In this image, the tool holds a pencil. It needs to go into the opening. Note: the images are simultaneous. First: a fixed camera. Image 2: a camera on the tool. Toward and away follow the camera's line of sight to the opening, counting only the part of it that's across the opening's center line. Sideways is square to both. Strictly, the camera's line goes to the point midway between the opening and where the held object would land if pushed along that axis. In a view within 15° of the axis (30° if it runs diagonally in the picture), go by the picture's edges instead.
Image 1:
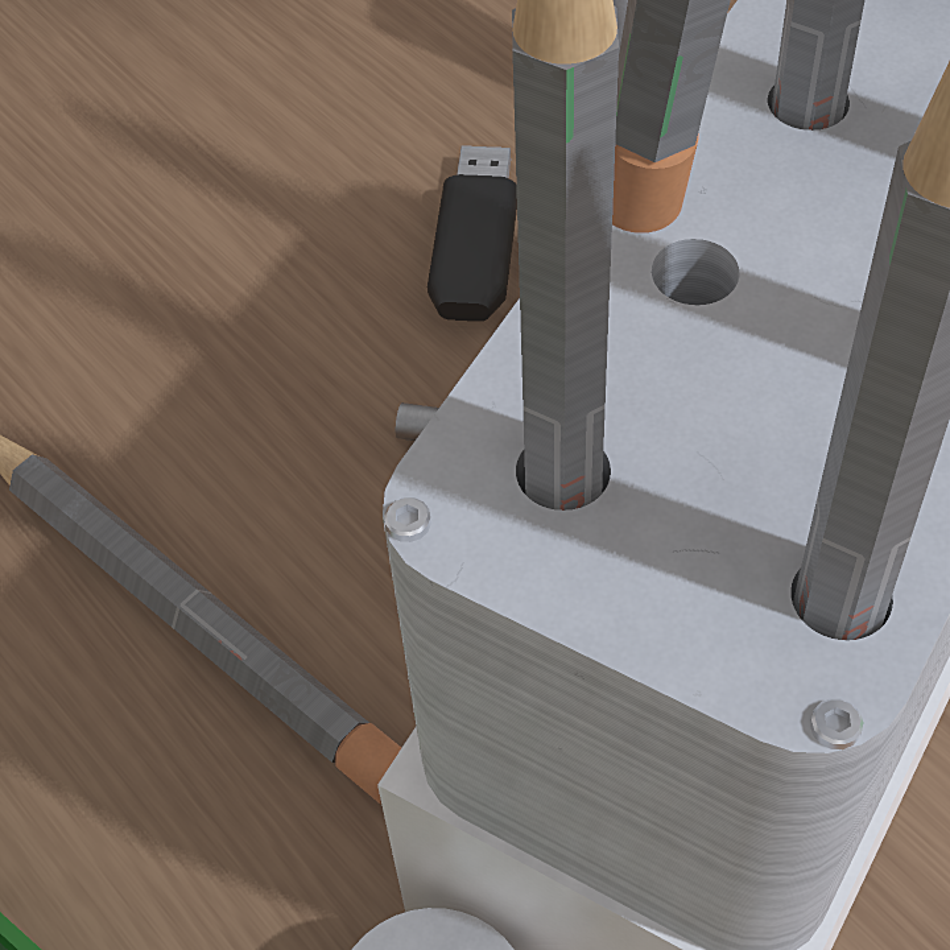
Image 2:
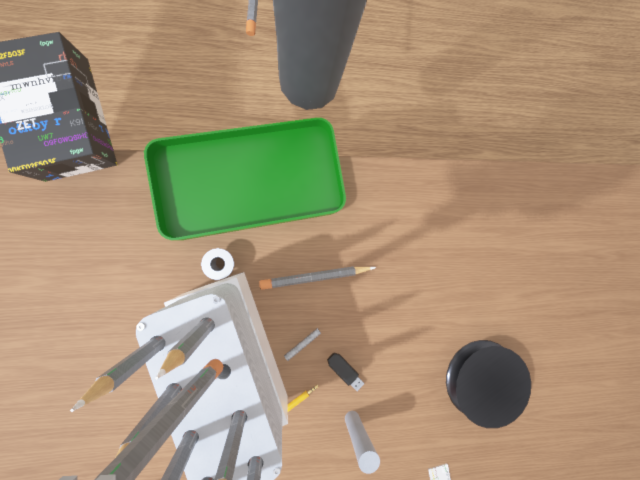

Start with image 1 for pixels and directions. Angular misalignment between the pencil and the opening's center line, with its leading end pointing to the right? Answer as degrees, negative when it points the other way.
-6
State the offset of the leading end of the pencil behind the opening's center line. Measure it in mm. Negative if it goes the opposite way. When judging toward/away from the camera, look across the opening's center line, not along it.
-9.7
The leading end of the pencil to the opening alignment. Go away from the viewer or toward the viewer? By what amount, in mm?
9.7 mm away
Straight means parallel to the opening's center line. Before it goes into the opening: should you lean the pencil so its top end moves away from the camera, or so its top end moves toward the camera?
away
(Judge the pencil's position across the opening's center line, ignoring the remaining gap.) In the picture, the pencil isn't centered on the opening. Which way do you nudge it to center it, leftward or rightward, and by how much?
Rightward, 7.8 mm
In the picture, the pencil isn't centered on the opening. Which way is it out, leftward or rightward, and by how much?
Leftward, 7.8 mm
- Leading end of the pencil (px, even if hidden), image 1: (636, 202)
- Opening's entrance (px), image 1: (695, 271)
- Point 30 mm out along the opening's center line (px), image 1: (713, 98)
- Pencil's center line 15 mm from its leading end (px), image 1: (654, 115)
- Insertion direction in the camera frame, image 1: [0.04, 0.57, 0.82]
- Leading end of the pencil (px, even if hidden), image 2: (215, 366)
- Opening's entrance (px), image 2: (223, 371)
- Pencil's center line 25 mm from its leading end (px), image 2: (201, 382)
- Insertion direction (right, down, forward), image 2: [-0.13, 0.03, 0.99]
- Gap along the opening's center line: 22.3 mm
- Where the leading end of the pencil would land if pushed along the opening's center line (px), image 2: (222, 354)
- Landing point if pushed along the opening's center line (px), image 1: (630, 324)
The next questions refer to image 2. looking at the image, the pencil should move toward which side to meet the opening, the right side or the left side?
the right side
